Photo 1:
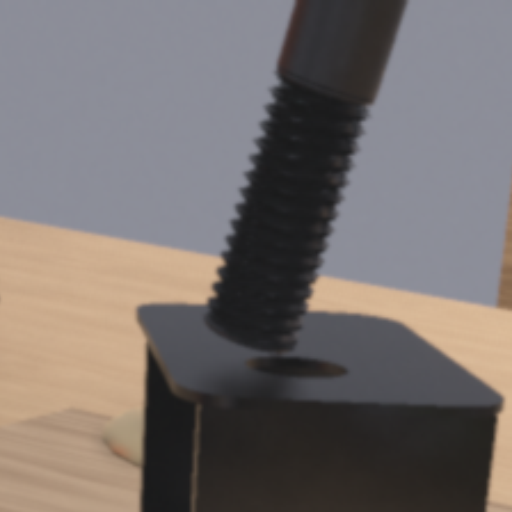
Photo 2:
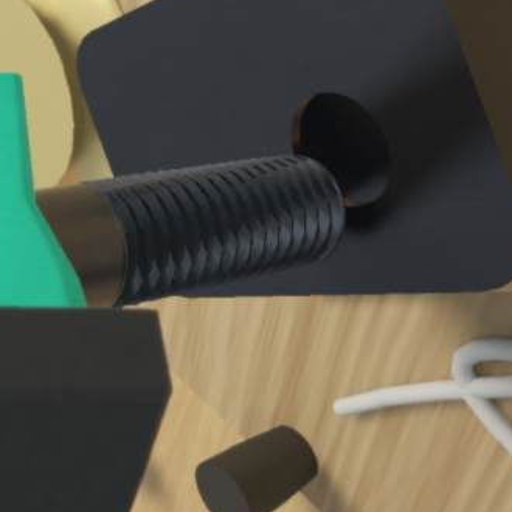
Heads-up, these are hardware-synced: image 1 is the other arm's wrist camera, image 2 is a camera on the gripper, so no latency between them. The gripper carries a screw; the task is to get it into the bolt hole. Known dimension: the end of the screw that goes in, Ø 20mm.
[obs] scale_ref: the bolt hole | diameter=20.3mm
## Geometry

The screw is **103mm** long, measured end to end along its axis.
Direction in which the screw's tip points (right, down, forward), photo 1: [-0.33, 0.85, 0.41]
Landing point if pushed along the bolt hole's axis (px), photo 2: (316, 201)
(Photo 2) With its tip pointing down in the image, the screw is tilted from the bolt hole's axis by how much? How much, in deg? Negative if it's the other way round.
10
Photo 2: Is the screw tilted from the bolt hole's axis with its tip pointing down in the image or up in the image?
Down
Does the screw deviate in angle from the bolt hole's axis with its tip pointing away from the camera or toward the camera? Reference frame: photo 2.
Away
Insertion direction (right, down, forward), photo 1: [-0.10, 0.93, 0.35]
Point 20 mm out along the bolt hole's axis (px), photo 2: (252, 188)
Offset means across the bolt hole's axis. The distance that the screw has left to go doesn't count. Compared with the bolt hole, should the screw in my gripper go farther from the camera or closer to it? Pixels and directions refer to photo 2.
It should go closer to the camera.
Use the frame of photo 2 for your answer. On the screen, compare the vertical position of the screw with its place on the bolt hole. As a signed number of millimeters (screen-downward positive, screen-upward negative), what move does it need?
-6.4 mm
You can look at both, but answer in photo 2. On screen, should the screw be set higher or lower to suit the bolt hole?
higher
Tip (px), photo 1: (248, 334)
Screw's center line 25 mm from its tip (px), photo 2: (199, 227)
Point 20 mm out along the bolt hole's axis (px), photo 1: (304, 263)
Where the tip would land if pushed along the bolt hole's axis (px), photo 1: (247, 355)
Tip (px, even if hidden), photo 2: (299, 209)
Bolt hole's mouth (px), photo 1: (296, 366)
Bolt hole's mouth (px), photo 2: (338, 149)
